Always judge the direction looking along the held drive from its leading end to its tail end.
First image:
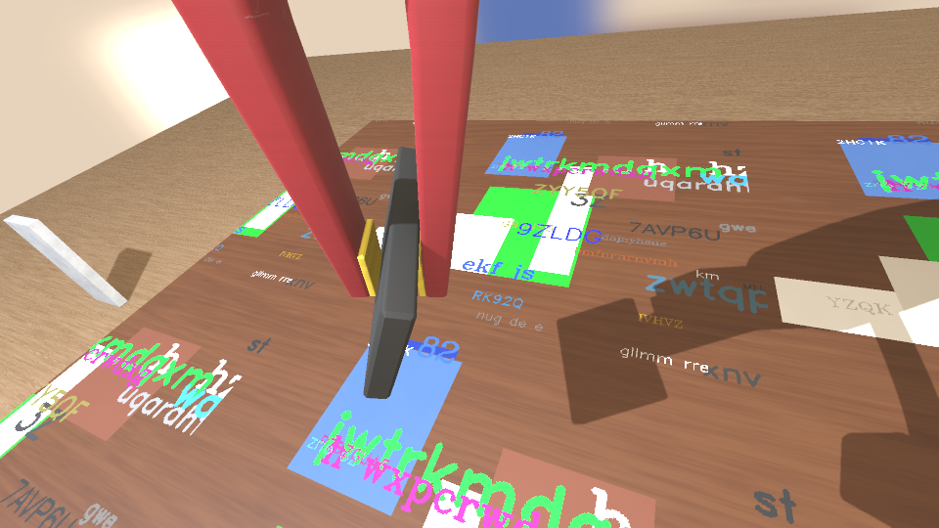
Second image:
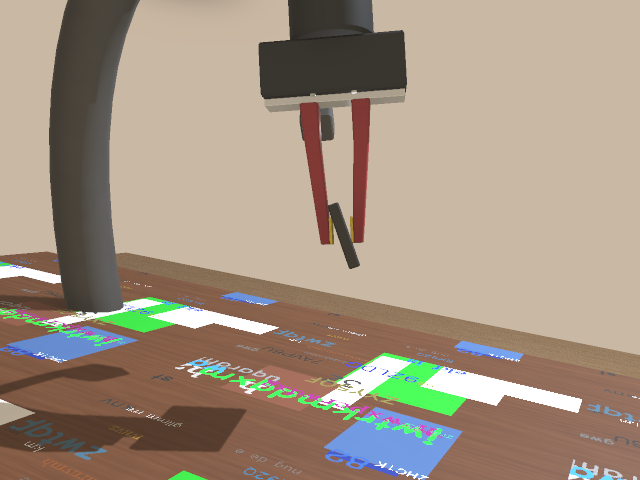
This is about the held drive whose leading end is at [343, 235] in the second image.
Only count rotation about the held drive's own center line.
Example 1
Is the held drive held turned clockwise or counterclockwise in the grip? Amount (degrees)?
counterclockwise, 16°
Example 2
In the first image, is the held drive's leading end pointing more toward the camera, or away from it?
away
